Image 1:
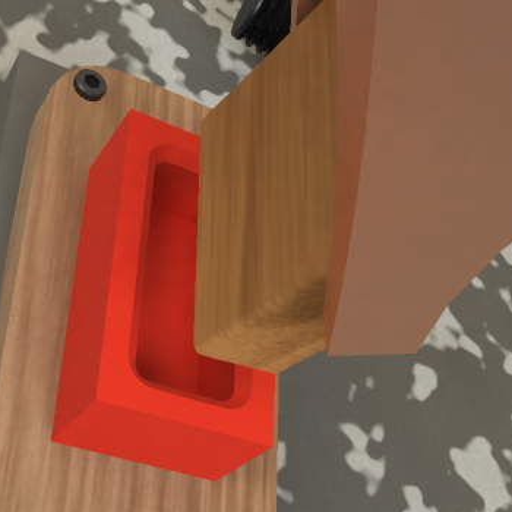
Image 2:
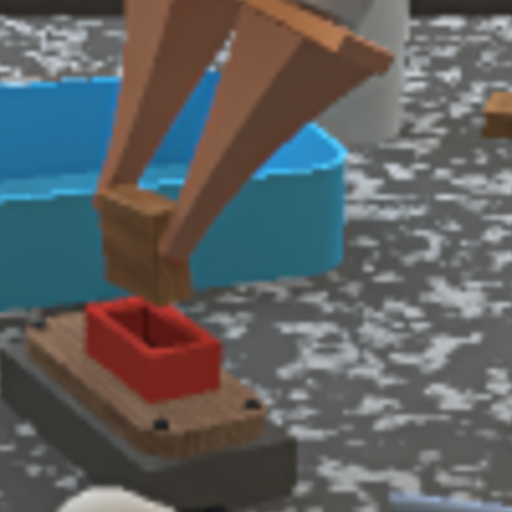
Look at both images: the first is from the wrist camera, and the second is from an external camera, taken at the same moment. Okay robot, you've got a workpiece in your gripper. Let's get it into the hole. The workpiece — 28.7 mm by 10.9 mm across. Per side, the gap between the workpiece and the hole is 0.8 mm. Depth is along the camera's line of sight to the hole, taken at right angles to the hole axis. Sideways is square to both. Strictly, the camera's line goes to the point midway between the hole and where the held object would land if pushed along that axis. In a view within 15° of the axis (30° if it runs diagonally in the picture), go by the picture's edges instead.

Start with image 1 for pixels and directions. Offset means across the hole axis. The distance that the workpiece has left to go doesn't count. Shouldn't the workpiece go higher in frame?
Yes

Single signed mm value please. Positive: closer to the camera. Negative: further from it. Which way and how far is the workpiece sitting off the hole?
1.3

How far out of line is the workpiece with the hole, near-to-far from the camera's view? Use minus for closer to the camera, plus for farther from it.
-1.3 mm

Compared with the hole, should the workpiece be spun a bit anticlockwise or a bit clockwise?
clockwise

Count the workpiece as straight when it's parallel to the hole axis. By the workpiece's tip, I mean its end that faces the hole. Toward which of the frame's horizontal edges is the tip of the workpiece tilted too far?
Toward the top edge
